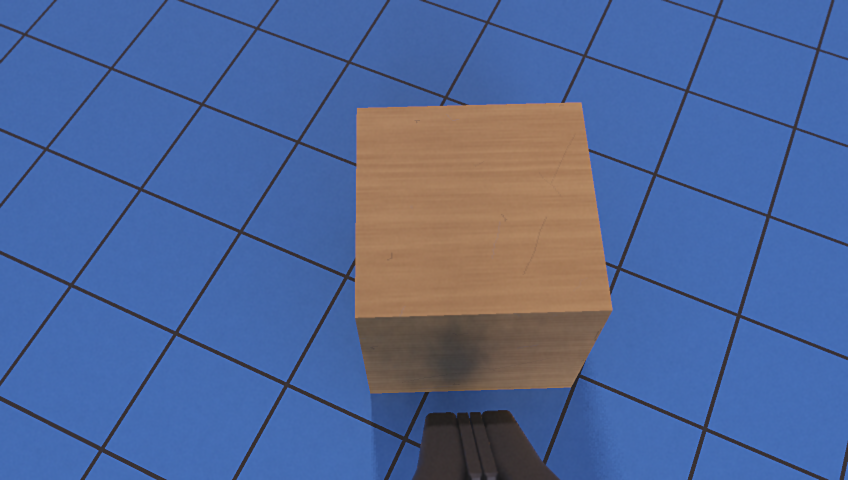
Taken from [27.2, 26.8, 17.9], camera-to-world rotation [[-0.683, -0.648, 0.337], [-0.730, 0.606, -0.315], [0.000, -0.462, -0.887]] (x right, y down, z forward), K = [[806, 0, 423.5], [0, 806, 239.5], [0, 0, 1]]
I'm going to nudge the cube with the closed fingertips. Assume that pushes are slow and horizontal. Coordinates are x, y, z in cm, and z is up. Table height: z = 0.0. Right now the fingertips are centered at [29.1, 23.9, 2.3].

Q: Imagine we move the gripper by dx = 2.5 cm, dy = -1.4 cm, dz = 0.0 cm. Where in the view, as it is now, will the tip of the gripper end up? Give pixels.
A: [432, 329]

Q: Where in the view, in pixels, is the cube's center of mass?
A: [470, 255]

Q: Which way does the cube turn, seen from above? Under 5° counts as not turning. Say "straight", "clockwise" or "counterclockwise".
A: clockwise

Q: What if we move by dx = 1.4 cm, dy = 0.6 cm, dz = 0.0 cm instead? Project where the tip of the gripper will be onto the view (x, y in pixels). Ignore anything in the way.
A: [396, 433]
